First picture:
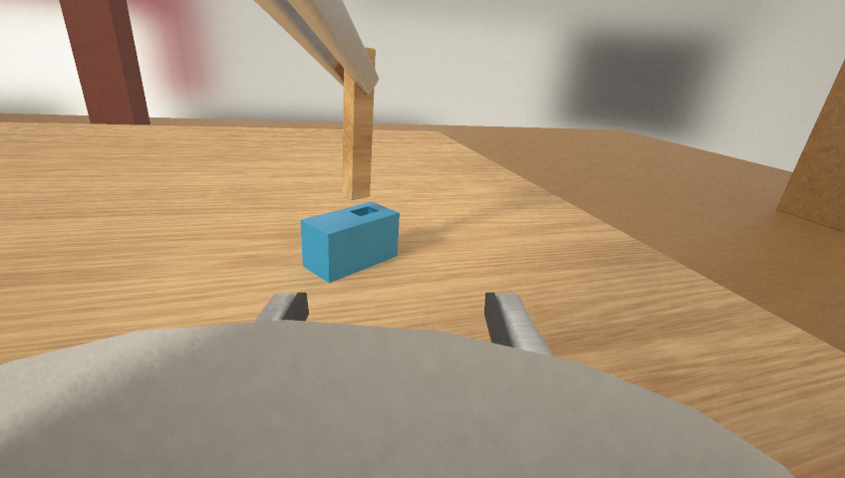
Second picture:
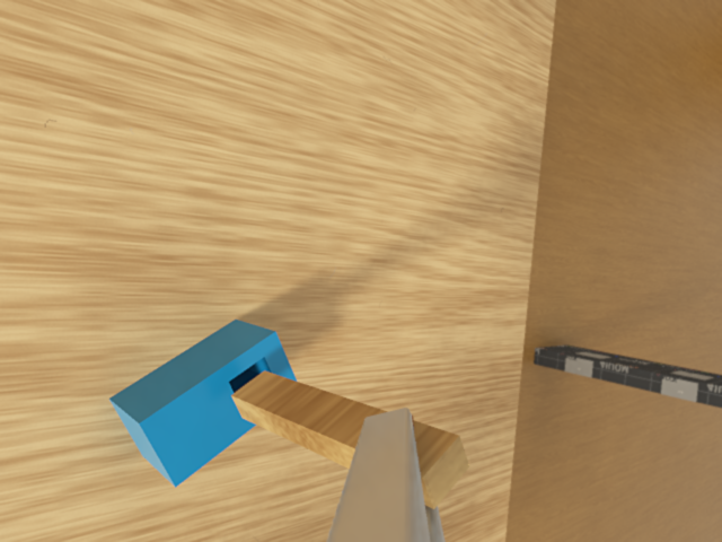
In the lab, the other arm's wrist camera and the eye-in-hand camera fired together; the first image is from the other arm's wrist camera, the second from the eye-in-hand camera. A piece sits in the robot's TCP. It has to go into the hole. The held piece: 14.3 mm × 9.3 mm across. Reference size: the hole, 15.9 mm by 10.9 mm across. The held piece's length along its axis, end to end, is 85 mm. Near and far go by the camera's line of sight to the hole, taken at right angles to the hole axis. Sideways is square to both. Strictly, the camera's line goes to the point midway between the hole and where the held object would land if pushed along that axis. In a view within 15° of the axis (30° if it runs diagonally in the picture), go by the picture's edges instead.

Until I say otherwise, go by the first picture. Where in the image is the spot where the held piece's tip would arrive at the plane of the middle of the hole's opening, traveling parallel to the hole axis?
(356, 212)
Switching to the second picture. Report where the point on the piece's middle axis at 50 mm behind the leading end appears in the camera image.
(349, 432)
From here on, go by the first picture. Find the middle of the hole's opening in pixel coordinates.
(364, 211)
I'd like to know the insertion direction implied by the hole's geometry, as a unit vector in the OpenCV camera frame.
[-0.07, 0.91, 0.41]
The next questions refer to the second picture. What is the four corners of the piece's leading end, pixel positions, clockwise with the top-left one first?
(232, 395), (263, 372), (272, 391), (242, 415)
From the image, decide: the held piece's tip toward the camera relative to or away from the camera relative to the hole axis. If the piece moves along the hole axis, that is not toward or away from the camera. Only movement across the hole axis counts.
Toward
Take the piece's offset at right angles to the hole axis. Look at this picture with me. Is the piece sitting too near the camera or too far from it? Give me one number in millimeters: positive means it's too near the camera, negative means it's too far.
+4.4 mm
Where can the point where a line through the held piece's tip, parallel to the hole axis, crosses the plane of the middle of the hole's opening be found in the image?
(238, 386)
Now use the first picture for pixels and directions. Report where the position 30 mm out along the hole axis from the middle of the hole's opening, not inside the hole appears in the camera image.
(365, 164)
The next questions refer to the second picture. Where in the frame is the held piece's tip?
(252, 393)
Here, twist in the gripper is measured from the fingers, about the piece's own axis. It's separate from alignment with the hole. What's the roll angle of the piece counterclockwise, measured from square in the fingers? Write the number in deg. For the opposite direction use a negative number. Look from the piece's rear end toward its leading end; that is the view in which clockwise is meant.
0.0
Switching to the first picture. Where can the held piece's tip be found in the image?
(356, 197)
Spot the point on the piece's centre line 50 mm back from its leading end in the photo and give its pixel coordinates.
(358, 113)
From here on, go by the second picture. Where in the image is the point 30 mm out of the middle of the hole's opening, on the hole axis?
(299, 403)
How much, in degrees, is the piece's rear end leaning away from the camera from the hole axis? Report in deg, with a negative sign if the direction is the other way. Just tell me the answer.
0.4
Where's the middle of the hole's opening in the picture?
(252, 381)
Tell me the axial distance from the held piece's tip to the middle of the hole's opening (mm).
10.1 mm
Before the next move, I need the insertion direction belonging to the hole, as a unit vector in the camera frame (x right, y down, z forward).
[-0.65, -0.08, 0.76]
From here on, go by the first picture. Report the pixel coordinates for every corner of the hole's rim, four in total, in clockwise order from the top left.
(349, 211), (368, 206), (379, 210), (360, 216)
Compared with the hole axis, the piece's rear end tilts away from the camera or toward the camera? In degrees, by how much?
Away, 2.2 deg
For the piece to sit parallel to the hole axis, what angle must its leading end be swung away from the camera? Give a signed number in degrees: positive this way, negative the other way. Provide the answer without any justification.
2.2
